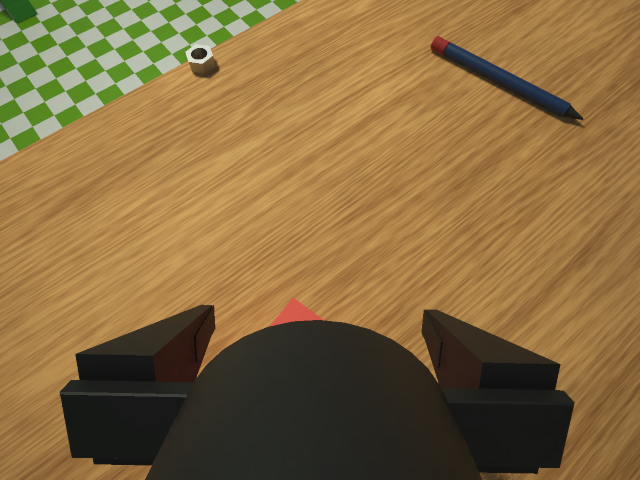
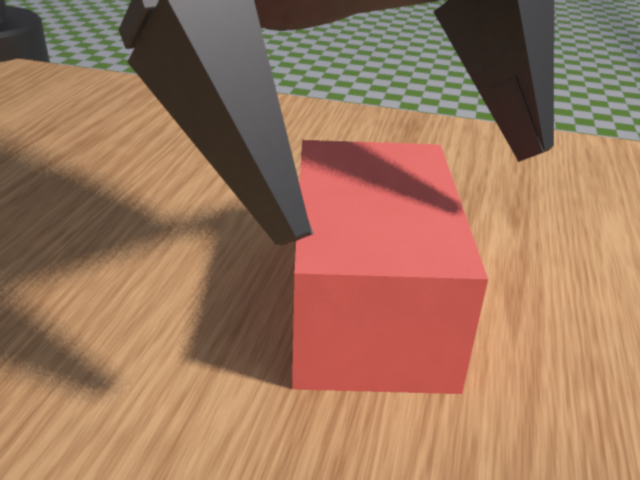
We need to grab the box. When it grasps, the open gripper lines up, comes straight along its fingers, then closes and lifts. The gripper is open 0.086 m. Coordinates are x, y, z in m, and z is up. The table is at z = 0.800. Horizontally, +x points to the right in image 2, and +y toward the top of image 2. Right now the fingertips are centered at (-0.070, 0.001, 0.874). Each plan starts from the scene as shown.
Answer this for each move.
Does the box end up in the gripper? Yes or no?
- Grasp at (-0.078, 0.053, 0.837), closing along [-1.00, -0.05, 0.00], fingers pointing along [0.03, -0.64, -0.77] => Yes
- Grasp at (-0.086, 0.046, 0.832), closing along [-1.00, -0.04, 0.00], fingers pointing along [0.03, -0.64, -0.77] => Yes
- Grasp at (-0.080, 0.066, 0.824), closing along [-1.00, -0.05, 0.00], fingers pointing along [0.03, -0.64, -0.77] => Yes
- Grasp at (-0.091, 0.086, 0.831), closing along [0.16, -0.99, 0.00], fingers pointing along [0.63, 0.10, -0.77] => No
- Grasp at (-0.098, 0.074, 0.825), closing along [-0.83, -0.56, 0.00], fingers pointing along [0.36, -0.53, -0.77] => No
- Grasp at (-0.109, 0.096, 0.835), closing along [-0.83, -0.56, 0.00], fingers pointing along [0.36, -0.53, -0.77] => No
